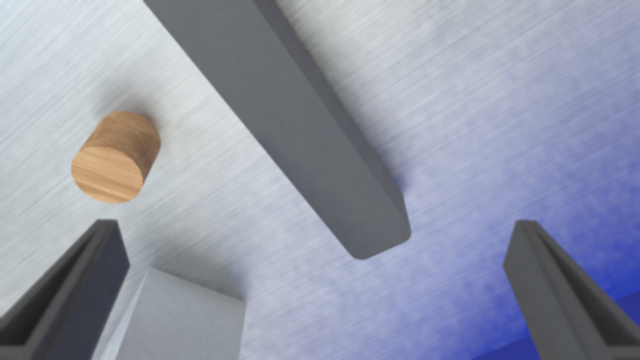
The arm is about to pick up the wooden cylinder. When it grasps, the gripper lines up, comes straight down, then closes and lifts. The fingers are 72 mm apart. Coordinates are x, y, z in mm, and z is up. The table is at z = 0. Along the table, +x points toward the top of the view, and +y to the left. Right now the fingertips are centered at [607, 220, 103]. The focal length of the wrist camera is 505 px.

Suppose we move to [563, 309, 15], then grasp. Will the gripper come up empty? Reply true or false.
false

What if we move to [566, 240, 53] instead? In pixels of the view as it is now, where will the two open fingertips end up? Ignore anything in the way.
[138, 232] and [367, 232]

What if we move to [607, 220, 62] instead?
[174, 133] and [458, 134]

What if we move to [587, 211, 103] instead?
[187, 313] and [529, 313]

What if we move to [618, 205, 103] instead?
[192, 199] and [601, 200]
